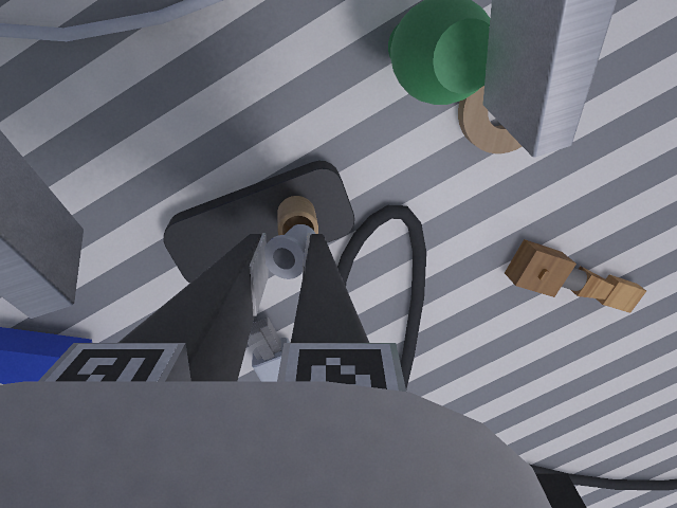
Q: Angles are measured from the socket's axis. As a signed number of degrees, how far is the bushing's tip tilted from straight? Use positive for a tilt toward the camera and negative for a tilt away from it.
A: -3°
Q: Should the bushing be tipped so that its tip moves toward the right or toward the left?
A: Its tip should move toward the left.
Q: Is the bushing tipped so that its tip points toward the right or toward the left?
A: Its tip points toward the right.
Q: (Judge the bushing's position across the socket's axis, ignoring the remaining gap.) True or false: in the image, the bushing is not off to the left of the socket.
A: True
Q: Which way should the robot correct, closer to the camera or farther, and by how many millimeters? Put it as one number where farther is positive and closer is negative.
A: -1.0 mm
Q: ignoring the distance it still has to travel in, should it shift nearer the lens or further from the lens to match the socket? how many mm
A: nearer the lens, 1.0 mm
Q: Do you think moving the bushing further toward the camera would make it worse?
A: No
